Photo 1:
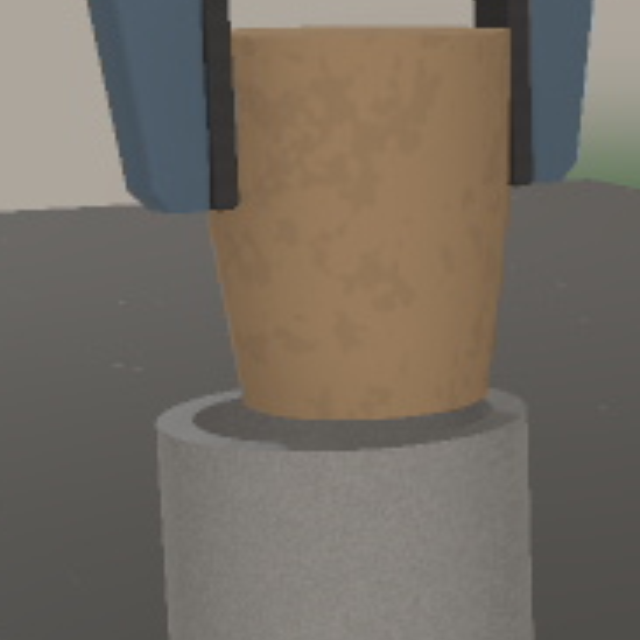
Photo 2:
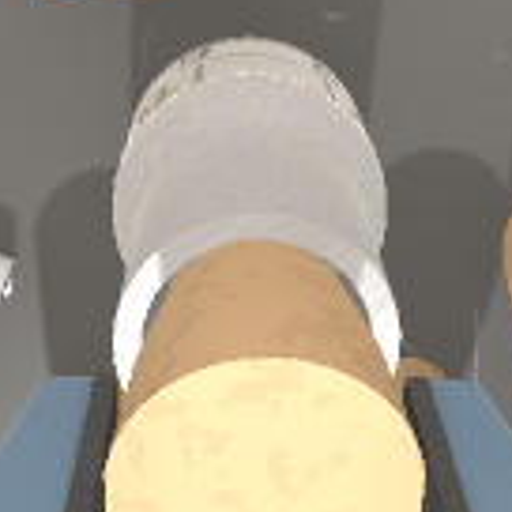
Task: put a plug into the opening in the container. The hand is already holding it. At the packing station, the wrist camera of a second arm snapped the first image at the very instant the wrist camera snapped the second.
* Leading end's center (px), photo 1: [366, 395]
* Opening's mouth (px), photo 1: [344, 412]
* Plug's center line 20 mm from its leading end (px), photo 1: [357, 186]
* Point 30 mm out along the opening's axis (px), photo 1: [330, 100]
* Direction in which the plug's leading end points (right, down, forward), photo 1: [0.00, 0.98, 0.20]
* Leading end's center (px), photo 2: [256, 328]
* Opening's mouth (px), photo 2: [257, 348]
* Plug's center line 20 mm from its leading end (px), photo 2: [260, 416]
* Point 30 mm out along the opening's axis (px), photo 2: [263, 491]
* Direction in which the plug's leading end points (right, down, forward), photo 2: [0.04, -0.36, 0.93]
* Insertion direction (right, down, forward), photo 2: [0.04, -0.36, 0.93]
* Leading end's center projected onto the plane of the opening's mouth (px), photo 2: [256, 320]
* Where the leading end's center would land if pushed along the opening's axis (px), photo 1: [367, 418]
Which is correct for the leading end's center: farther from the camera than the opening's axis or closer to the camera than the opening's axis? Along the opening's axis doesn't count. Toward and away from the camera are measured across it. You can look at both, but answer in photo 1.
Closer
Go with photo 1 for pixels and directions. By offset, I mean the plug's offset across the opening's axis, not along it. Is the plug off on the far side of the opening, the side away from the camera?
No
